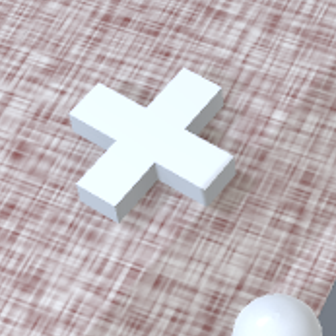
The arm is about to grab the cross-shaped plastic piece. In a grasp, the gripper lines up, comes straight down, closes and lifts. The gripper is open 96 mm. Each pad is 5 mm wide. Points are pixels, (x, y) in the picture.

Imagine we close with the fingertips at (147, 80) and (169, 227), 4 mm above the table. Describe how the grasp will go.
It's held firmly, and lifts cleanly.
